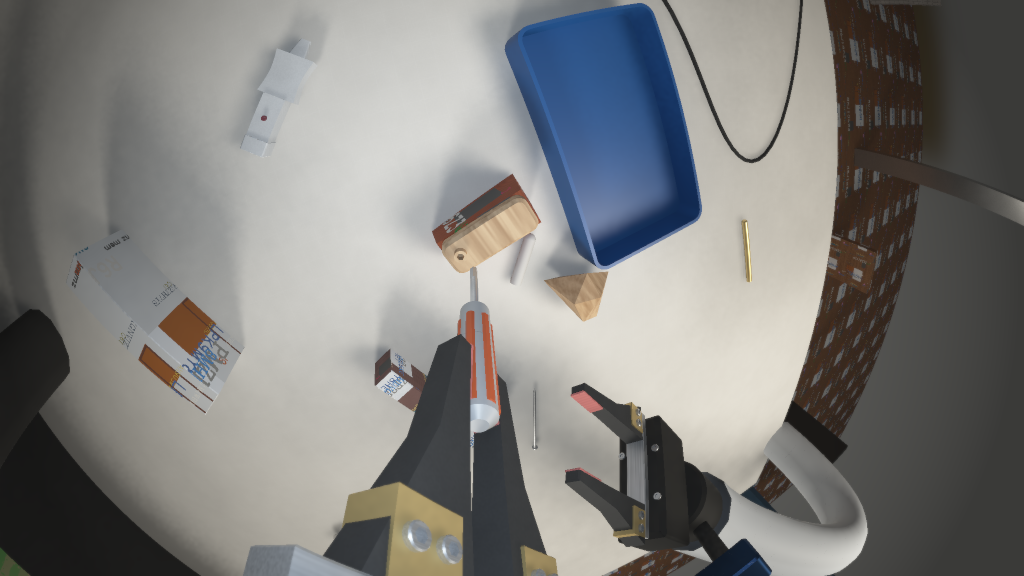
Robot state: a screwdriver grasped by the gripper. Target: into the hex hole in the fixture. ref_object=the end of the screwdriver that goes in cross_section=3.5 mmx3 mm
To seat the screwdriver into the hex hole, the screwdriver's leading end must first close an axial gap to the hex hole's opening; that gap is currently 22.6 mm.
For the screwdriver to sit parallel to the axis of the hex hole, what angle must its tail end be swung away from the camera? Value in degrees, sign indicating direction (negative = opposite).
0

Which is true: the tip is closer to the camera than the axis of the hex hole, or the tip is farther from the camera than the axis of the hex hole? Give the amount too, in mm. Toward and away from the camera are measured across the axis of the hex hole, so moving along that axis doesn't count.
3 mm closer

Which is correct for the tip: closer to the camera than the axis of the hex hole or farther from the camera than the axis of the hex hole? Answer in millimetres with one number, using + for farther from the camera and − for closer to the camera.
-3

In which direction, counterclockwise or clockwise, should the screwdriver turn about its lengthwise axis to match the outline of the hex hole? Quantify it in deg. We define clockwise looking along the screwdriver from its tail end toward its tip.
Hard to tell from this view: somewhere between 7 degrees clockwise and 31 degrees counterclockwise. A closer look or another angle would help.

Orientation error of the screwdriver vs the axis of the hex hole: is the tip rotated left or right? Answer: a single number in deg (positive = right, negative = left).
2

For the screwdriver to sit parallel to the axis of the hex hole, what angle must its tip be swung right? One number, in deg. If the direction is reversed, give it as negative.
-2

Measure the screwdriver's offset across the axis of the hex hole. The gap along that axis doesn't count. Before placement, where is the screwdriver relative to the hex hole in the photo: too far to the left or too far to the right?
It's too far to the right.

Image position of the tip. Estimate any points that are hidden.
(473, 269)

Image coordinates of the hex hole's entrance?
(460, 257)

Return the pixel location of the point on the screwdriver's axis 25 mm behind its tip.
(474, 296)

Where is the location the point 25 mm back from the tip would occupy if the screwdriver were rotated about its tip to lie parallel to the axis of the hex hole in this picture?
(476, 296)

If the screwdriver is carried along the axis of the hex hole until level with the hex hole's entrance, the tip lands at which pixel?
(471, 250)

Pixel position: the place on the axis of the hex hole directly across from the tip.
(461, 276)
